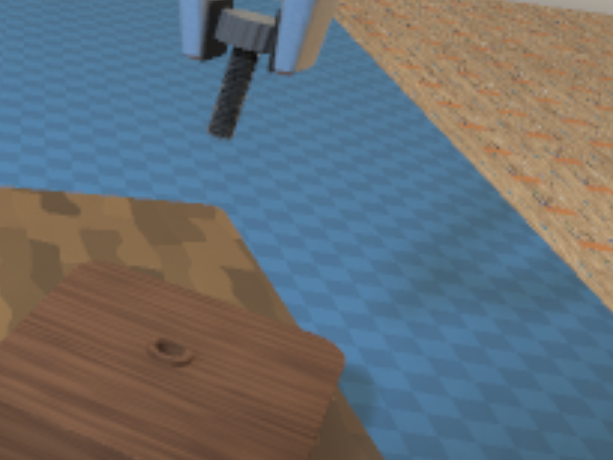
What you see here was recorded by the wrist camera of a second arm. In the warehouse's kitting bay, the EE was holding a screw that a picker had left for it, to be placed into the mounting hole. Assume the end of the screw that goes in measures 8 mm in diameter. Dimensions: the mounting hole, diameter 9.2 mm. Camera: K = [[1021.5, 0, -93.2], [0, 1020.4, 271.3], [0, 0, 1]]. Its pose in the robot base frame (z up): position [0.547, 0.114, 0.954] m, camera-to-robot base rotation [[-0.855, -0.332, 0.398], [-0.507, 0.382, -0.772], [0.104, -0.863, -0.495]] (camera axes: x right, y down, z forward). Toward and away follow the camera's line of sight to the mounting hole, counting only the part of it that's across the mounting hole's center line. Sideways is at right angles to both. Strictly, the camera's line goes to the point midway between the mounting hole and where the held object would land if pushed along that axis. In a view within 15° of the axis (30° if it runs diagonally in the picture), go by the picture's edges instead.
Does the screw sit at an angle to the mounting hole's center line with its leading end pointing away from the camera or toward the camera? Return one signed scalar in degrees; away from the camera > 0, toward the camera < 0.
-6
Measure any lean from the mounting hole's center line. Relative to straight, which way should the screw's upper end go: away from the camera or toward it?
Its upper end should go toward the camera.
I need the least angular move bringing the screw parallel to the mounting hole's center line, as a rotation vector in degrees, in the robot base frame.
[-6, 1, 0]
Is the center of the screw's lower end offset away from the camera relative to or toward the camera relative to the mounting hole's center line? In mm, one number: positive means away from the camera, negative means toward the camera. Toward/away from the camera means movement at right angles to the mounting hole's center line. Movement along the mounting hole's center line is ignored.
-5.8
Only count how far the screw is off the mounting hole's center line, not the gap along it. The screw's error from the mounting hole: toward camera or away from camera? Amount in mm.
Toward camera, 5.8 mm.
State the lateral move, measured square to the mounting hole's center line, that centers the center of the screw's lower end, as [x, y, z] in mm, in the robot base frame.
[-2.0, -6.3, 0.0]
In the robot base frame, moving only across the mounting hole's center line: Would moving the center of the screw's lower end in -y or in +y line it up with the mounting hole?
-y
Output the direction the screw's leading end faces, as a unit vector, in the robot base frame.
[0.03, 0.11, -0.99]
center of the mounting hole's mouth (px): (171, 347)
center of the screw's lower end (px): (219, 135)
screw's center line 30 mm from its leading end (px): (253, 30)
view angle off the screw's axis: 77°
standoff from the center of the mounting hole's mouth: 75.5 mm
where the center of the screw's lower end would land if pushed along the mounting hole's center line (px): (159, 353)
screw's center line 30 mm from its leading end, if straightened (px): (247, 31)
